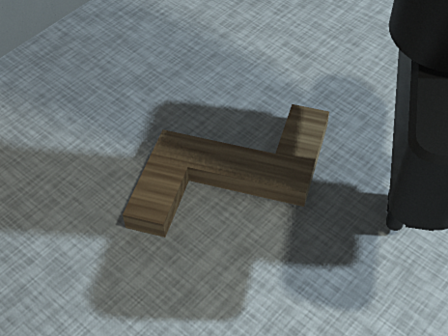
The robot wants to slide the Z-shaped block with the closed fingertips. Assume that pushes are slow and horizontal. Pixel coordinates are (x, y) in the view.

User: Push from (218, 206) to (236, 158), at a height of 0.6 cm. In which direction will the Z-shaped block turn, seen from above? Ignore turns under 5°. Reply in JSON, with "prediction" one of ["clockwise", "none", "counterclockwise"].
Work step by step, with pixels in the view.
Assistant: In the view, it goes mostly up.
The center of mass is at (231, 167).
The push's line passes through the center of mass.
Pushing up, through the center of mass, slides it with almost no turn.
Answer: {"prediction": "none"}
